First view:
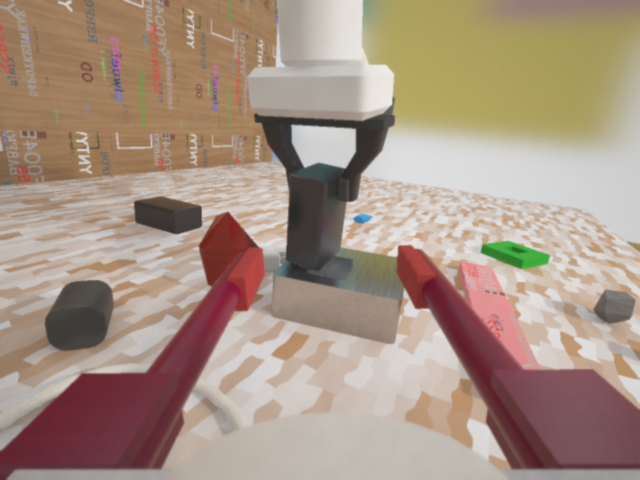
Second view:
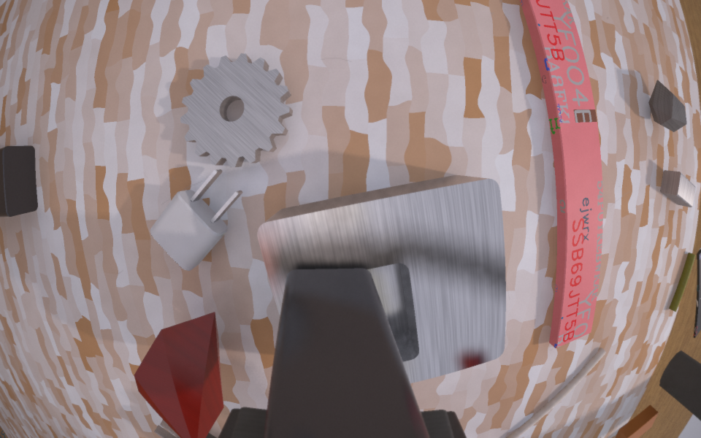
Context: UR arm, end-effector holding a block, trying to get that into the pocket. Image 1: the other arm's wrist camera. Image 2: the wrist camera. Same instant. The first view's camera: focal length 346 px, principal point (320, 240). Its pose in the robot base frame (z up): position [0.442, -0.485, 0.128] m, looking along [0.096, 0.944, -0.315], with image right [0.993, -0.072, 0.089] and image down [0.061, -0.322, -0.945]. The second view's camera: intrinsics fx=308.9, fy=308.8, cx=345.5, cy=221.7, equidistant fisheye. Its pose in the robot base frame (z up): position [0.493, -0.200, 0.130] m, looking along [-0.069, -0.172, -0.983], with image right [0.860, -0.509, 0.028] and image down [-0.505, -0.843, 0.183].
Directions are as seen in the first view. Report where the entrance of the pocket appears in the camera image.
(332, 266)
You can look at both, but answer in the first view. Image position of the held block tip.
(314, 255)
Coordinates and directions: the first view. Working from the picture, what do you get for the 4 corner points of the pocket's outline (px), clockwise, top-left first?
(321, 253), (356, 259), (346, 281), (305, 273)
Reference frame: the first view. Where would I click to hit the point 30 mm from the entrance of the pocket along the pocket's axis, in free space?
(337, 226)
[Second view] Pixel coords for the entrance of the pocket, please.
(377, 321)
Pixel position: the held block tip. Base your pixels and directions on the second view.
(329, 320)
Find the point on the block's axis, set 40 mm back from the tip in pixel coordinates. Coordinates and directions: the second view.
(337, 412)
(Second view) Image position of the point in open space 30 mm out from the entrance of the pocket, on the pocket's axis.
(390, 372)
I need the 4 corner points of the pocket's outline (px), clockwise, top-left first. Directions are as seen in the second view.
(326, 277), (407, 261), (420, 357), (349, 372)
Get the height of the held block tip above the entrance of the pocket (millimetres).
3 mm
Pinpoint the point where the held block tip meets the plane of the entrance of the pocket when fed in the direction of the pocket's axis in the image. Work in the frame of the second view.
(329, 315)
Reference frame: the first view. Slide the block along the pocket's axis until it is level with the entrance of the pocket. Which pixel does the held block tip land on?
(313, 259)
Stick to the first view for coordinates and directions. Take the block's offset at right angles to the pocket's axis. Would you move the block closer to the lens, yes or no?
Yes
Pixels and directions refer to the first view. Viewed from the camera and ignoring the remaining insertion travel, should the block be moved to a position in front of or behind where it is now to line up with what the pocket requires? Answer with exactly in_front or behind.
in_front
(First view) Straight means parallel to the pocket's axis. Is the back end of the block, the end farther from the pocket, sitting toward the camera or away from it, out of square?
Toward the camera
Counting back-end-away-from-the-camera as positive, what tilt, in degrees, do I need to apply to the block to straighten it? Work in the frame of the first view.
8.3 degrees
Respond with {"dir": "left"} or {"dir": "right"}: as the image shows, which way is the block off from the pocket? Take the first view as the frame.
{"dir": "left"}
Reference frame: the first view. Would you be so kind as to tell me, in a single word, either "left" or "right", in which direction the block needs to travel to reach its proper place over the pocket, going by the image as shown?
right
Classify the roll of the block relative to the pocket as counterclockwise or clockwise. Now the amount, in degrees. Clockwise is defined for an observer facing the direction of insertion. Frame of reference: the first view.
Clockwise, 11.9 deg
